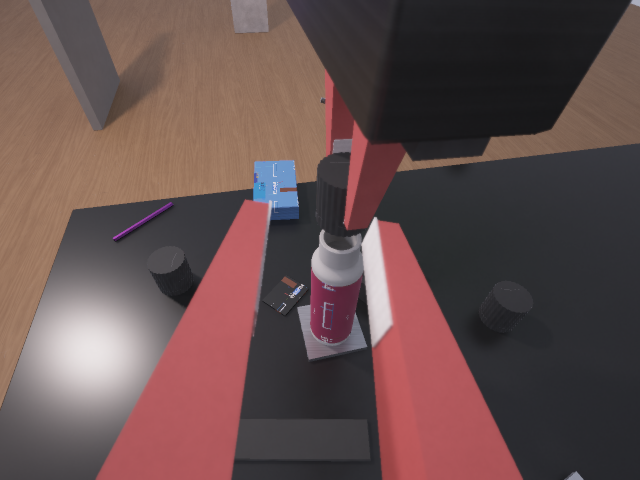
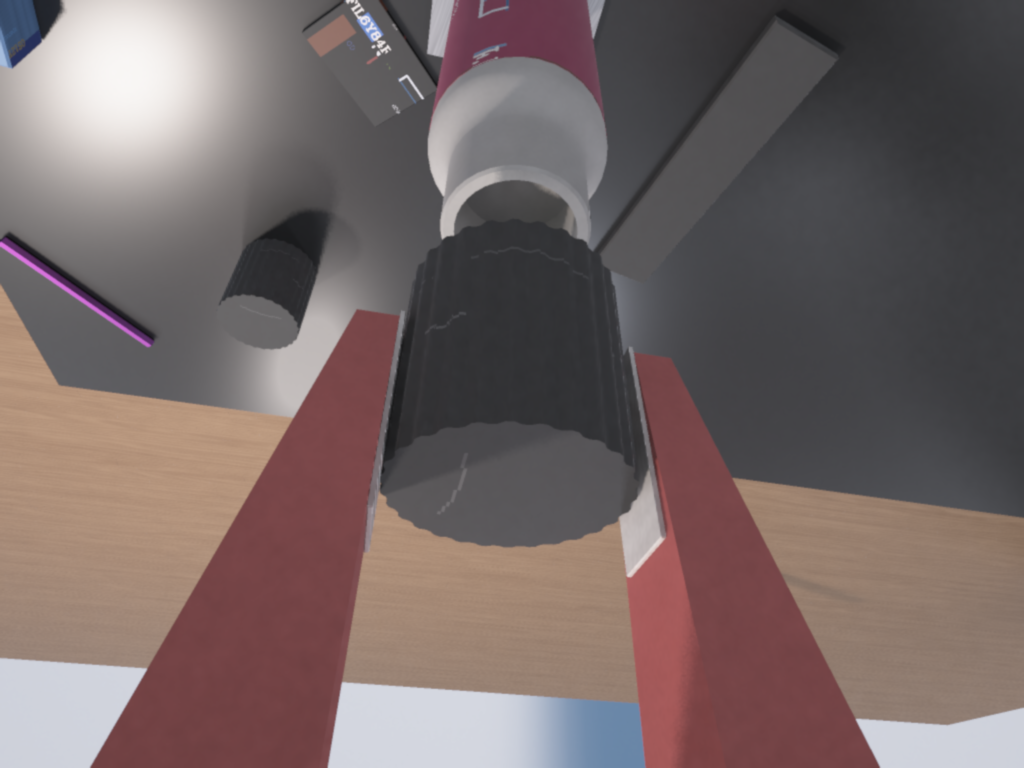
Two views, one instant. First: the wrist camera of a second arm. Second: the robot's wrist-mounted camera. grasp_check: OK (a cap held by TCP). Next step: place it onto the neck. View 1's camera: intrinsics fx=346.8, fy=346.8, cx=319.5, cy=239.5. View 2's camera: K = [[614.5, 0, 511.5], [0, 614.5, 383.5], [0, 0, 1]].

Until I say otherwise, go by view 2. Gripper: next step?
It's lined up and straight, so guide it straight on.
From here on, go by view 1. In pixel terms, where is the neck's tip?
(340, 237)
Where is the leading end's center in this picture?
(342, 217)
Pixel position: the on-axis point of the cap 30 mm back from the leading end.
(348, 170)
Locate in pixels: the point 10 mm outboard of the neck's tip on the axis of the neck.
(342, 224)
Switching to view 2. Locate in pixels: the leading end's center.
(513, 302)
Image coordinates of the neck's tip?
(515, 234)
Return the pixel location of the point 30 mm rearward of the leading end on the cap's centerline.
(508, 492)
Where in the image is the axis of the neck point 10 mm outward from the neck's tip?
(514, 277)
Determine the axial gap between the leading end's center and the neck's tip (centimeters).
1.53 cm
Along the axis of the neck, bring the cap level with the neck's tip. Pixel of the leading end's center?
(514, 234)
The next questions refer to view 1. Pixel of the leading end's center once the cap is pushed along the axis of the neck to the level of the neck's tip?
(340, 237)
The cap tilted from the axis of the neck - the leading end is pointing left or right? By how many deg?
0 deg
